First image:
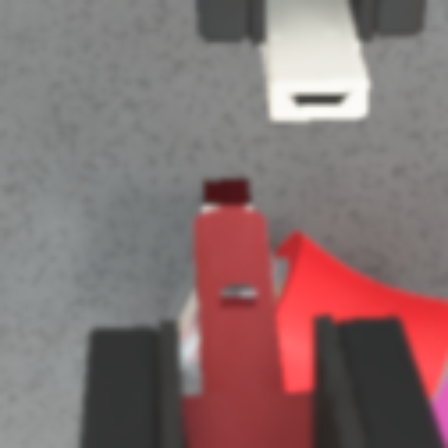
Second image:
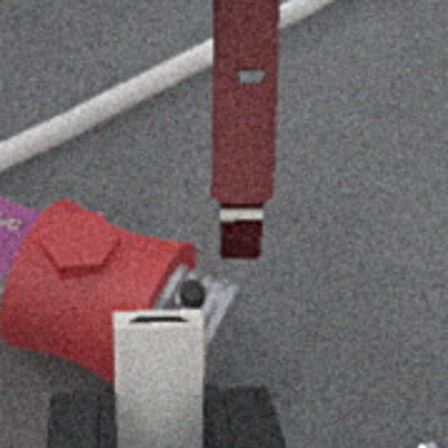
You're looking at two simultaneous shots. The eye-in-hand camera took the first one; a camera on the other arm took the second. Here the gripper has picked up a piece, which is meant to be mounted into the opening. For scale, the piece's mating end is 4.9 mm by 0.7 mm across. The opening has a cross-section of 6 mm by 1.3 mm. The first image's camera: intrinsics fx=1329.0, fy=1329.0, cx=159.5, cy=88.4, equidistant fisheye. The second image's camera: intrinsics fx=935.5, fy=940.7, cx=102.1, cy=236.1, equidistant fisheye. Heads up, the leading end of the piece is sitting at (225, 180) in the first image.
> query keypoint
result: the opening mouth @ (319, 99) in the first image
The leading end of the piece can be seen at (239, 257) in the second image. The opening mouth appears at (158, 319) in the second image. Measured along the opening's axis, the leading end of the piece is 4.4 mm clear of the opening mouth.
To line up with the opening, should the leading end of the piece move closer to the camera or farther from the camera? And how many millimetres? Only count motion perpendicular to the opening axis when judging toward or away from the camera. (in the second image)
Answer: closer, 7.6 mm
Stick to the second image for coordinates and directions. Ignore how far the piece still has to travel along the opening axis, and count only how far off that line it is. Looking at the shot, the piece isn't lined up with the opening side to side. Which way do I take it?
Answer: Left
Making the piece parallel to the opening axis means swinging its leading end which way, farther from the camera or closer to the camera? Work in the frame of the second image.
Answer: closer
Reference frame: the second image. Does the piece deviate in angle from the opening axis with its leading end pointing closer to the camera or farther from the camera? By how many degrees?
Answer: farther, 4°
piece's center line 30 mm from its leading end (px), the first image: (243, 384)
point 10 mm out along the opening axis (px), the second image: (157, 231)
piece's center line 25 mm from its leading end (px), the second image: (246, 40)
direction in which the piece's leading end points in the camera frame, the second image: [0.02, 0.92, 0.39]
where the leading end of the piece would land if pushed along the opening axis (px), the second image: (238, 293)
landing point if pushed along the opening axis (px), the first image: (223, 154)
